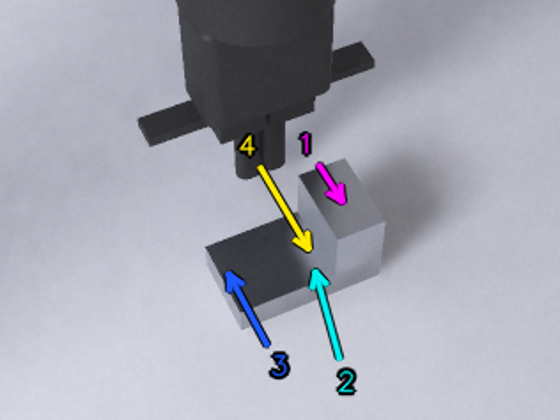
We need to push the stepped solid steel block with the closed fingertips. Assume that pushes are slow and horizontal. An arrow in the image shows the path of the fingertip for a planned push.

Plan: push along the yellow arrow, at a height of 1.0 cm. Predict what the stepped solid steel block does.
It slides along with almost no turn.

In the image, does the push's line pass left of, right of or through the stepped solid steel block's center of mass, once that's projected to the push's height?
Through it

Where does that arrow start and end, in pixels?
From [260, 167] to [308, 248]
